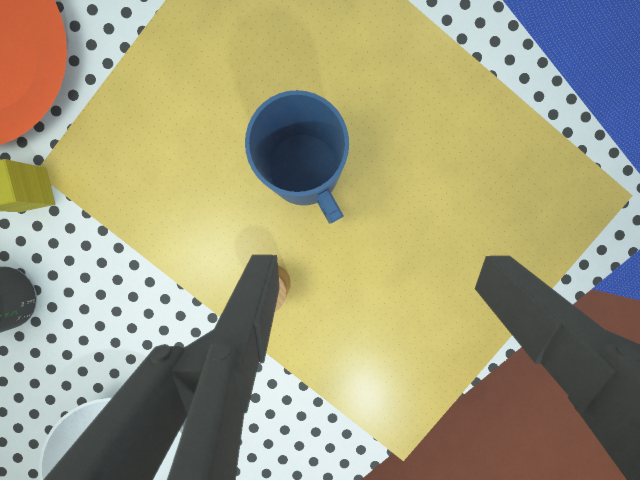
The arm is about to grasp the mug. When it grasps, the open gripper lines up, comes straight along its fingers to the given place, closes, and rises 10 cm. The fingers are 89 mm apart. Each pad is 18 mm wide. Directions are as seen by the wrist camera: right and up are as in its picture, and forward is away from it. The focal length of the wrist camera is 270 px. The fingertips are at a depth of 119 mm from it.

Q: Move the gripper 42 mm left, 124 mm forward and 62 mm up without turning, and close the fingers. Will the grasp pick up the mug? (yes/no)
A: yes

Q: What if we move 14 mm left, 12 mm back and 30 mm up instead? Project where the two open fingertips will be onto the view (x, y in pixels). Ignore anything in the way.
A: (238, 199) and (460, 200)

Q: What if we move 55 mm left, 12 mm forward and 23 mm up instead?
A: (169, 222) and (352, 223)
